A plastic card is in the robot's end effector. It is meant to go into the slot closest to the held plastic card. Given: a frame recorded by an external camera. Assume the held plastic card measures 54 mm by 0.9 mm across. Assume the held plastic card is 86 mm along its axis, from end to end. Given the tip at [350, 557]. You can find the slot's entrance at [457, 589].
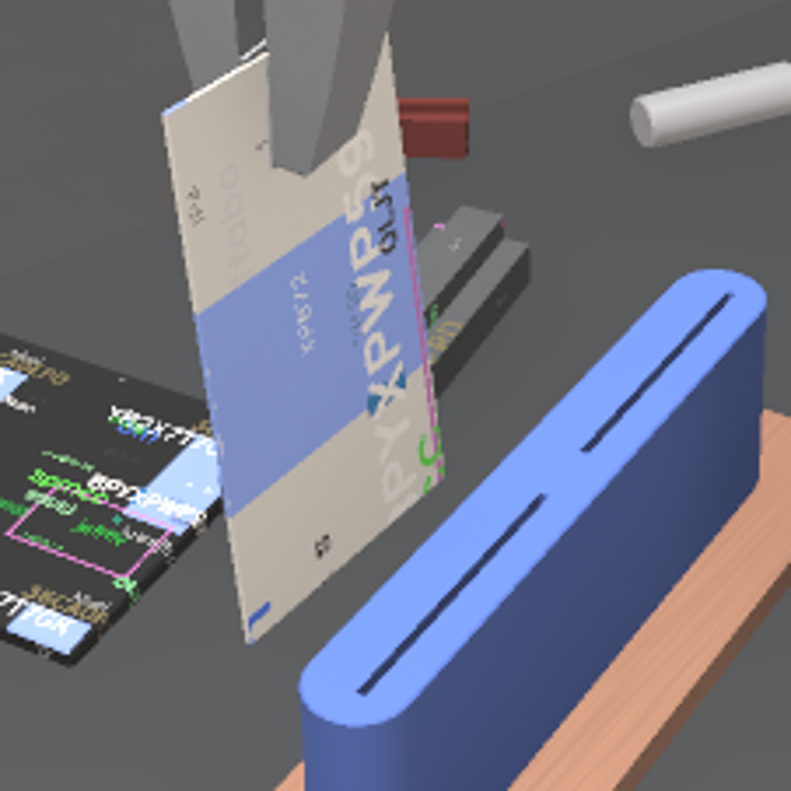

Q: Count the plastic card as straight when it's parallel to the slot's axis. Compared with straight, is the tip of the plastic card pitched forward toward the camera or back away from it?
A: The tip is pitched forward toward the camera.
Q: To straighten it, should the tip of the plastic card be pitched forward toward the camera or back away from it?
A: The tip should be pitched back away from the camera.
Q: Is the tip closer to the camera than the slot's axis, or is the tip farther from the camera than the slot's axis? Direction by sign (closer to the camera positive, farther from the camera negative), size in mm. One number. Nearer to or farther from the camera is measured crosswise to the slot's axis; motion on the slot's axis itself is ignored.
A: -4.0
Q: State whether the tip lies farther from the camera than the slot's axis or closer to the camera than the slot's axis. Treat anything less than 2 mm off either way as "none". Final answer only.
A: Farther
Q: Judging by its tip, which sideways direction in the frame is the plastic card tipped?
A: Right
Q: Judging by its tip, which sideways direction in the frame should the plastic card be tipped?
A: Left
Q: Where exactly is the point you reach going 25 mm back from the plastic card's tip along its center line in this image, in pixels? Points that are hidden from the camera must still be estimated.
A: [330, 415]
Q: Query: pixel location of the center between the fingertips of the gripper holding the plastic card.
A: [282, 144]
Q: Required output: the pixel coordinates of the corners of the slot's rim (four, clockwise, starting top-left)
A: [538, 494], [547, 498], [367, 693], [357, 689]
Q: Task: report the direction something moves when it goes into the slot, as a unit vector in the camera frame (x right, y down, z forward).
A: [0.04, 0.88, 0.47]
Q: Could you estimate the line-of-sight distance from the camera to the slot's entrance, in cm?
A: 42.8 cm
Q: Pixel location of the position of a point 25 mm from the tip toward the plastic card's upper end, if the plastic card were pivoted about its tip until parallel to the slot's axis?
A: [344, 429]
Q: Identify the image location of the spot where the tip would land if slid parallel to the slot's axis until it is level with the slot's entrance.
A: [351, 576]
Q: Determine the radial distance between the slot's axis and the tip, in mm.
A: 17.0
